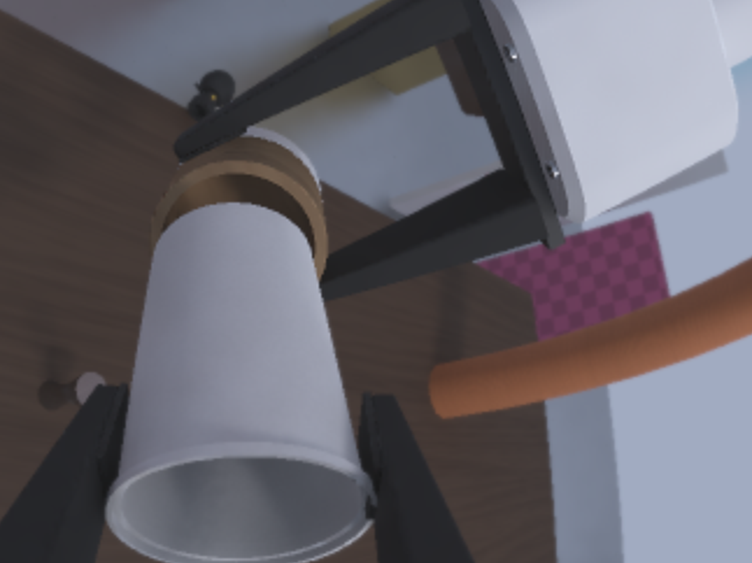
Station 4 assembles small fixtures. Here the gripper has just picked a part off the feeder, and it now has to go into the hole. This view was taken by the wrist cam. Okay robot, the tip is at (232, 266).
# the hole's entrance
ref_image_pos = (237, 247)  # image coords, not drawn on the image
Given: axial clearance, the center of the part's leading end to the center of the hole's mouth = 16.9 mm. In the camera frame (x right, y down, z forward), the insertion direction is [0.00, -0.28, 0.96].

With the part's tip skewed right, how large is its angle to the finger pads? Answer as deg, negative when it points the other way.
-5.2

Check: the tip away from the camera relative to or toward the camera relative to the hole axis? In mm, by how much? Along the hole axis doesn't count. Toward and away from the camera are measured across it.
Toward, 2.2 mm

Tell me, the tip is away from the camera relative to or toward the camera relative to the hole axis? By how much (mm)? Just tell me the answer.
Toward, 2.2 mm

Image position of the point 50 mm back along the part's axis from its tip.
(238, 446)

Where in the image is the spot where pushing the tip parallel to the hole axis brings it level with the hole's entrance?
(237, 240)

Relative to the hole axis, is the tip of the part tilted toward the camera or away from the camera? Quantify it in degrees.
Toward, 16.7°

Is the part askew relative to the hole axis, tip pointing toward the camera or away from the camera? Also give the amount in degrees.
Toward, 16.7°

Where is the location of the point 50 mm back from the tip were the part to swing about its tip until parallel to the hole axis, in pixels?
(210, 386)

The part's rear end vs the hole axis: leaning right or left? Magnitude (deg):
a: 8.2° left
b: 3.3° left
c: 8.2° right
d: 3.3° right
c

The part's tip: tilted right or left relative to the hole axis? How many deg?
Left, 8.2°

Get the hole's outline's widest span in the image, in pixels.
155 px

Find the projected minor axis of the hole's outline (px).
141 px

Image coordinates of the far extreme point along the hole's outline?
(224, 314)
